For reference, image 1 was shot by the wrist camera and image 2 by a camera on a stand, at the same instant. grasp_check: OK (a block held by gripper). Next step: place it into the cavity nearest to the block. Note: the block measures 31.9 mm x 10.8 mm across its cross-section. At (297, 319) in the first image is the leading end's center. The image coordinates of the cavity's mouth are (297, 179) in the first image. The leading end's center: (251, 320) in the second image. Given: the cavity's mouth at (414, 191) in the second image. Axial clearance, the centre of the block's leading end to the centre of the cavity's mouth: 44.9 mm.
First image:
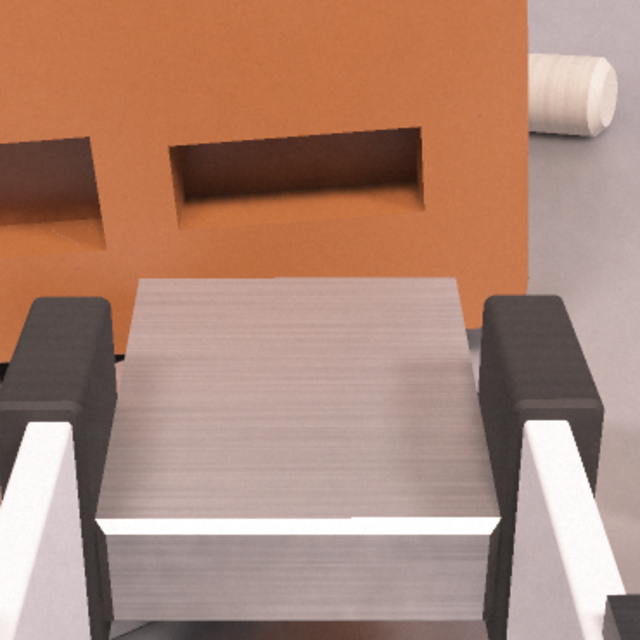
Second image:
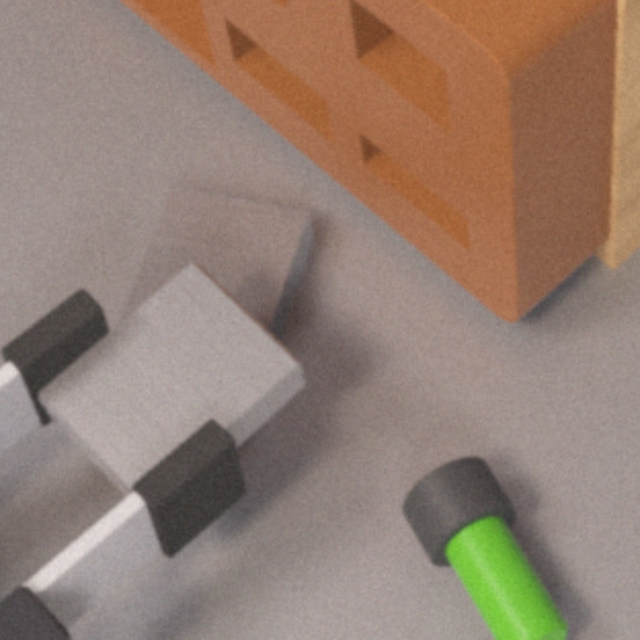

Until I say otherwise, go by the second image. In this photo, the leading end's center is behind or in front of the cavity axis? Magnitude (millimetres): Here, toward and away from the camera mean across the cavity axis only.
1.1 mm in front

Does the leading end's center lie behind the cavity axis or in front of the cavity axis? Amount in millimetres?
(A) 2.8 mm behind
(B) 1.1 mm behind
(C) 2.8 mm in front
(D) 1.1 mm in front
D

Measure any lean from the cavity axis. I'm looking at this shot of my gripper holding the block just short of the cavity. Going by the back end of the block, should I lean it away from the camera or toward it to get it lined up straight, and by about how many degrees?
Toward the camera, 5°

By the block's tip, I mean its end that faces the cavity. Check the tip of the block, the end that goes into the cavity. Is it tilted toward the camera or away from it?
Toward the camera

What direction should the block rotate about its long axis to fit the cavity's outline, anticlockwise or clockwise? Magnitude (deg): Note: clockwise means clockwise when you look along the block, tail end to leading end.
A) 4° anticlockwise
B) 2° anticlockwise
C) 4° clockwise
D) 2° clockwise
A

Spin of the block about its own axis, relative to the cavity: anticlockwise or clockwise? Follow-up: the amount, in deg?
4° clockwise

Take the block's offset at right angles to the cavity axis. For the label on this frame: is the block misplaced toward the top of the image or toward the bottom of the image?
Top

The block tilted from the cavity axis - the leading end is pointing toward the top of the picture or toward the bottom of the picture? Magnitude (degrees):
2° up

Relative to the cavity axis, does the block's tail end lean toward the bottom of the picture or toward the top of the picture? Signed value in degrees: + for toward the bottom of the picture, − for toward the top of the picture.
+2

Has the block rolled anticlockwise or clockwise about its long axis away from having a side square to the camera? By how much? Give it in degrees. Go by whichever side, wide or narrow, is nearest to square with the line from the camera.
24° anticlockwise
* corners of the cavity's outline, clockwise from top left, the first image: (168, 146), (421, 126), (424, 211), (178, 230)
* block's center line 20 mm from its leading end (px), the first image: (297, 431)
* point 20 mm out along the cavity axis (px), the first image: (297, 238)
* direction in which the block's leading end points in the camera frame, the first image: [0.01, -0.55, 0.84]
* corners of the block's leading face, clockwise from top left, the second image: (199, 264), (299, 359), (305, 377), (206, 283)
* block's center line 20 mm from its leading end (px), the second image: (175, 388)
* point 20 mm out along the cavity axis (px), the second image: (344, 248)
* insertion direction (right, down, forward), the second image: [0.69, -0.57, 0.45]
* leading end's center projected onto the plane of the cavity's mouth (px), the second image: (414, 188)
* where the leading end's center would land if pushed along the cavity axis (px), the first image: (296, 170)

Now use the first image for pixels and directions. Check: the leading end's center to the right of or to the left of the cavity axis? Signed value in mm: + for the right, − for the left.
-0.1

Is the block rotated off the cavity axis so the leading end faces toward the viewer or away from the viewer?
toward

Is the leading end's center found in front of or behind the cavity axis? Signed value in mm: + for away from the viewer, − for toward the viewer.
-1.3

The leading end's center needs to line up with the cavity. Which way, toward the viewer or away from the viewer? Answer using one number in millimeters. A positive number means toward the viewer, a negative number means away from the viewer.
-1.3
